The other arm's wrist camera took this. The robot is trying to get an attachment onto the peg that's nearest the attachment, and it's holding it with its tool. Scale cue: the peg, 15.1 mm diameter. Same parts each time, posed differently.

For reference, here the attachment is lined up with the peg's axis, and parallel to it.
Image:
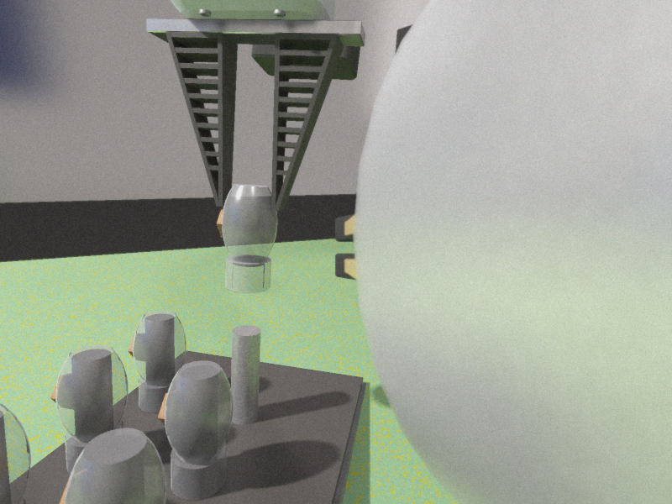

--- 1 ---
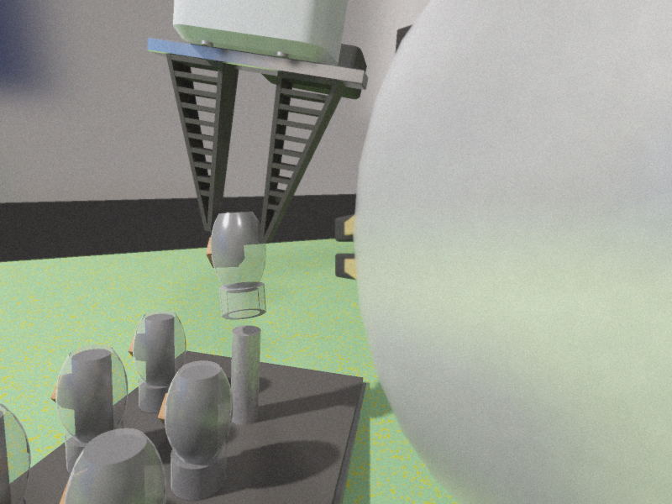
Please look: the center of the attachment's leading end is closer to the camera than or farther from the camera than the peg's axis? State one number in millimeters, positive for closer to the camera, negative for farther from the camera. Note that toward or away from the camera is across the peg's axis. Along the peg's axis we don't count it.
+3.1
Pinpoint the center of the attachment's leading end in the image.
(244, 313)
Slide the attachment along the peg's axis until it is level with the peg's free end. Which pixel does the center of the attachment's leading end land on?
(243, 332)

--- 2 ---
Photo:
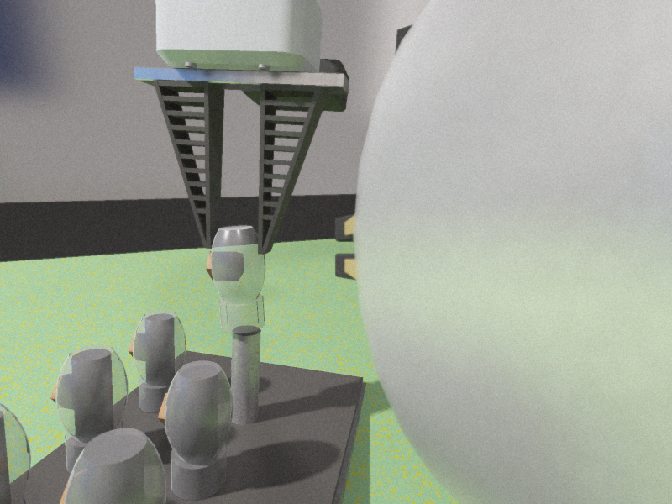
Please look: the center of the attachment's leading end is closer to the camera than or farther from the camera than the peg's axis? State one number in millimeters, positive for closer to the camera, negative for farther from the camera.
-0.6
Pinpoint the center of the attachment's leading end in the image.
(243, 325)
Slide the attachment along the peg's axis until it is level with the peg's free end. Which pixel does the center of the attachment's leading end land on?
(243, 330)

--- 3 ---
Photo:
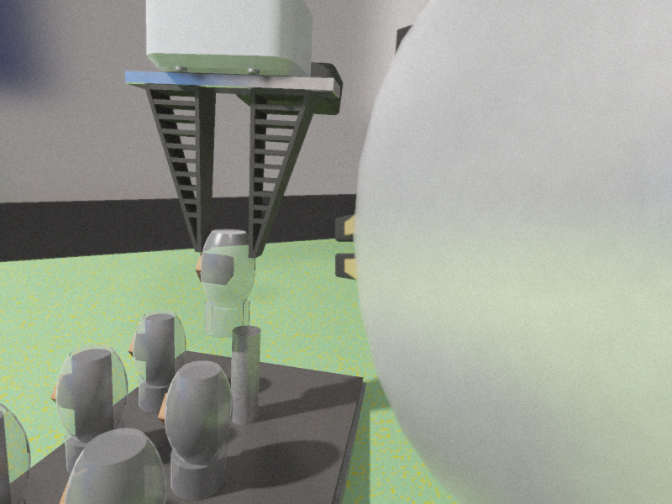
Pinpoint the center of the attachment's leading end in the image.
(227, 329)
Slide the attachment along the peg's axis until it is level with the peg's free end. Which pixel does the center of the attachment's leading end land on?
(227, 329)

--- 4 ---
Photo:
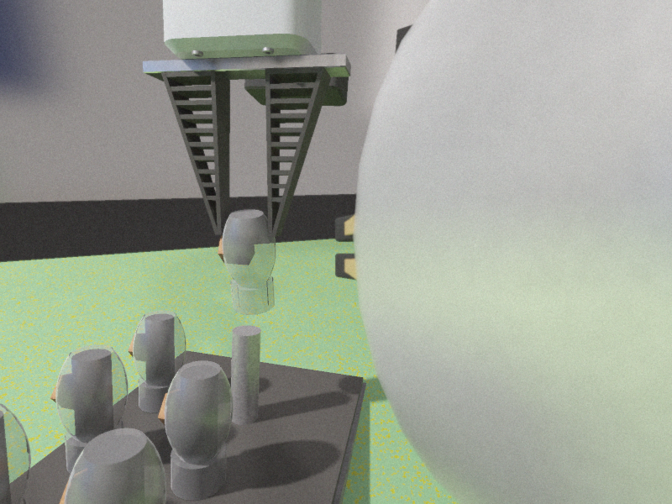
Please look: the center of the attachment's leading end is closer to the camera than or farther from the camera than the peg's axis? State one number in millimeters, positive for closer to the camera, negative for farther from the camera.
-11.4
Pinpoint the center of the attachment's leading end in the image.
(254, 304)
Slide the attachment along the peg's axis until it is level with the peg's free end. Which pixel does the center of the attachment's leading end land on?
(253, 322)

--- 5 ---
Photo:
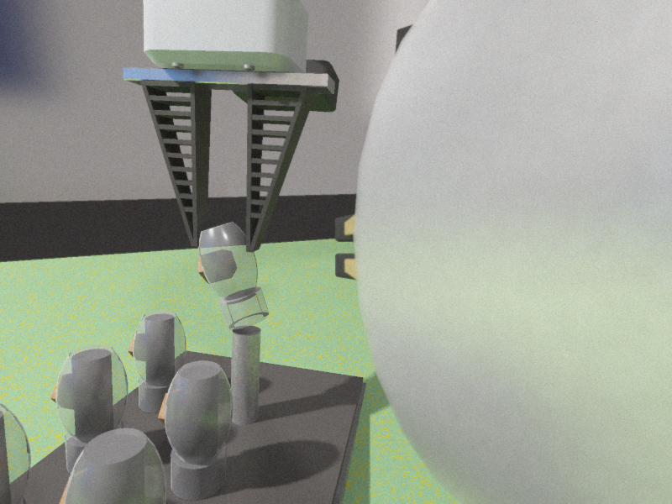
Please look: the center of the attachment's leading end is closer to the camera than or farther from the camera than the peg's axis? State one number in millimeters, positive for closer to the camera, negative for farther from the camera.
-1.6
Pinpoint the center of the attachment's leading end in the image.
(248, 320)
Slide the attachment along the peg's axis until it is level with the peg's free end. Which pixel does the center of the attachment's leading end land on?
(248, 329)
